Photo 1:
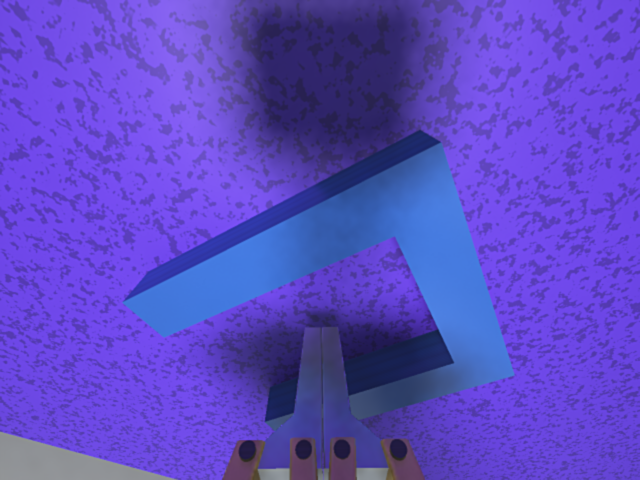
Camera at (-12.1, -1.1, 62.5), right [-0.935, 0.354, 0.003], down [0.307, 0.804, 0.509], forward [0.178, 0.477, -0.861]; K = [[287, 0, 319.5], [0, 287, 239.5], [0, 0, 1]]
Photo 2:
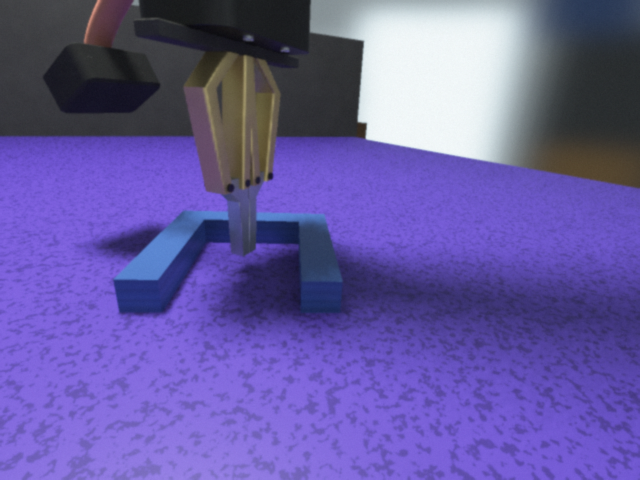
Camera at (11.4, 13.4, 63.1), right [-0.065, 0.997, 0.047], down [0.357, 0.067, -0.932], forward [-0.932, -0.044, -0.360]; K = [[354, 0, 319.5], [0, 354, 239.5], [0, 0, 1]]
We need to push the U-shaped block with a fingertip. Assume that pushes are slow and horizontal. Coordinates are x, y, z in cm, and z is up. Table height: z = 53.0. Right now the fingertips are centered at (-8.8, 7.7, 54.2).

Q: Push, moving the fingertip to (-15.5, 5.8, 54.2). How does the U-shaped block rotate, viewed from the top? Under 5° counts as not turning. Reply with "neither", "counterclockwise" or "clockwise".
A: neither
